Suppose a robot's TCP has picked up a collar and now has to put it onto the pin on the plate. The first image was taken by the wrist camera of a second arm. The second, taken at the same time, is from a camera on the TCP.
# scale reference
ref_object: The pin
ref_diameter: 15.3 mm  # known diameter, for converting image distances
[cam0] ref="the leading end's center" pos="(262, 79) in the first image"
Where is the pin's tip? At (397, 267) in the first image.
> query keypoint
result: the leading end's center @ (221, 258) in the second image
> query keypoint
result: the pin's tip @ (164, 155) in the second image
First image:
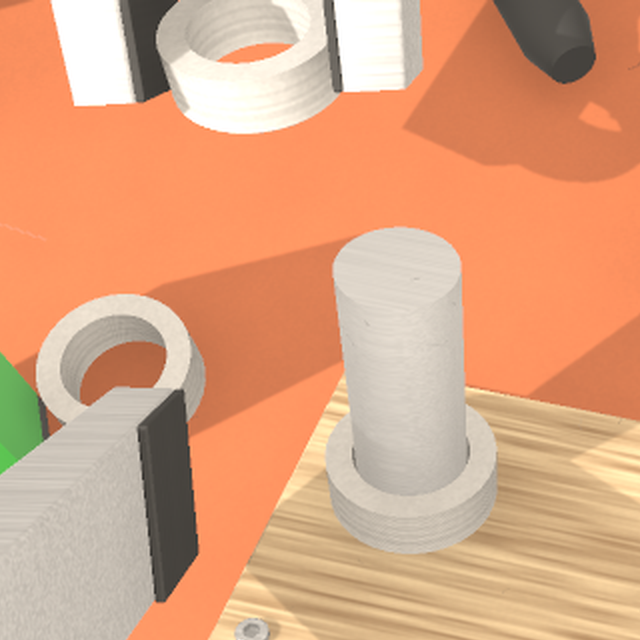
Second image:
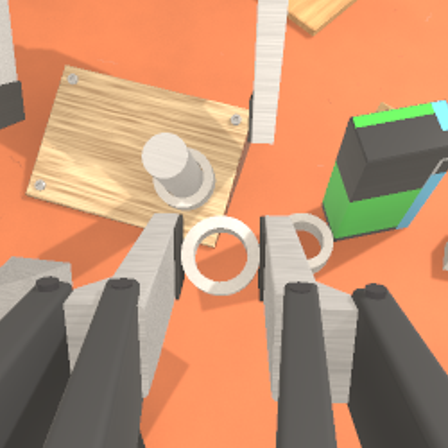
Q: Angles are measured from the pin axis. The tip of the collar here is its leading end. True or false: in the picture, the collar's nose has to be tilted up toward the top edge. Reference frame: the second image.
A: True
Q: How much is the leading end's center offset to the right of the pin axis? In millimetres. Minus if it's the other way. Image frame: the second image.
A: 19.1
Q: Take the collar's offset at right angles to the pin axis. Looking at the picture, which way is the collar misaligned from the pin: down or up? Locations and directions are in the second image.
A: Down
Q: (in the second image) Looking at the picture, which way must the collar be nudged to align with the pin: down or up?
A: Up
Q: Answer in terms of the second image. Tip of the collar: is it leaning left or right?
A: Left.
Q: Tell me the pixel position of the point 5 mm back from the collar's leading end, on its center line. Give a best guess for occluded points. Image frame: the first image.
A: (253, 46)
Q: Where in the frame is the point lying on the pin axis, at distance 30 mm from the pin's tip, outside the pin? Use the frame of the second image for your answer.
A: (141, 126)
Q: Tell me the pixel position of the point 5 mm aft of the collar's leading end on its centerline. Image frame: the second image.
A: (220, 256)
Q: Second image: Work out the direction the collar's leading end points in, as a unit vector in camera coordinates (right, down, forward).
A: [0.02, 0.15, 0.99]
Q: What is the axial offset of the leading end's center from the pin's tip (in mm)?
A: 3.8
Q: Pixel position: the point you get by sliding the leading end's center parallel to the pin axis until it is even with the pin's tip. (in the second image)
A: (222, 259)
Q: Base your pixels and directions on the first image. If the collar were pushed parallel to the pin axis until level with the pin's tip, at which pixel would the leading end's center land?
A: (265, 103)
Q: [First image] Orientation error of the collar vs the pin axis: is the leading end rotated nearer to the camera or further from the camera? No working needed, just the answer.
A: Further
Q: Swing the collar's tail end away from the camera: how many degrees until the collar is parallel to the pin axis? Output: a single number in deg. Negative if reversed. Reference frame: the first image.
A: 3
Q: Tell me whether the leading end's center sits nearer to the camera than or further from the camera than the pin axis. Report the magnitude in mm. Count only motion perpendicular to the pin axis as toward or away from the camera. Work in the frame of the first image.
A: 36.4 mm further
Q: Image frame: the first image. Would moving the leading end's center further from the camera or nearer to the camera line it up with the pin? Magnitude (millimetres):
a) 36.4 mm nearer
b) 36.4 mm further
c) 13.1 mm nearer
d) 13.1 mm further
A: a
